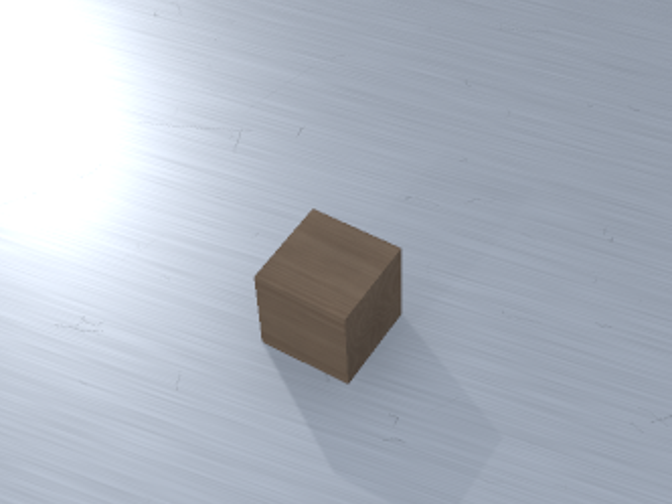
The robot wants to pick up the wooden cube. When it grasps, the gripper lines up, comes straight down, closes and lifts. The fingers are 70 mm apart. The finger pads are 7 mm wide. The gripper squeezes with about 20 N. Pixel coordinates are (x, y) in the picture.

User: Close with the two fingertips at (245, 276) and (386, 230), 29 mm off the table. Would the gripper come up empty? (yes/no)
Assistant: yes
